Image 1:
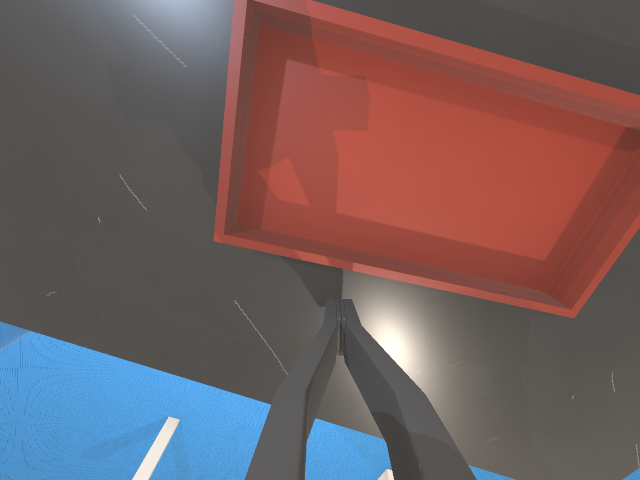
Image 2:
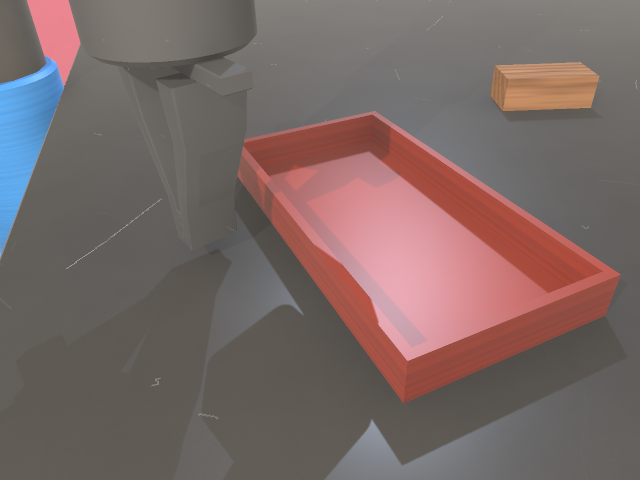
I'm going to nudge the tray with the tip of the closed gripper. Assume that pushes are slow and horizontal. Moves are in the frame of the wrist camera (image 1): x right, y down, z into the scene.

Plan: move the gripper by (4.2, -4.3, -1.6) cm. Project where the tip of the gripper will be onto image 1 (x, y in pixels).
(434, 232)

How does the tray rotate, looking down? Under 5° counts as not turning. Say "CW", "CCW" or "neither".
CCW
